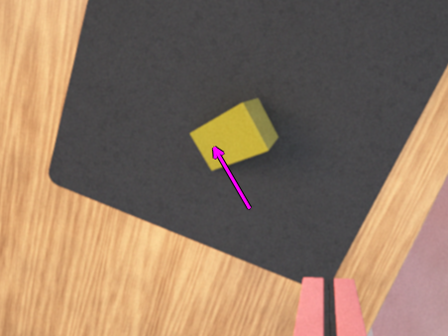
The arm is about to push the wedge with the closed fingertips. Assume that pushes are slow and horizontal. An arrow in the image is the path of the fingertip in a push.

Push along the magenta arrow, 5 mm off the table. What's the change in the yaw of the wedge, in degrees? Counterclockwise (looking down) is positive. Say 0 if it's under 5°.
-42
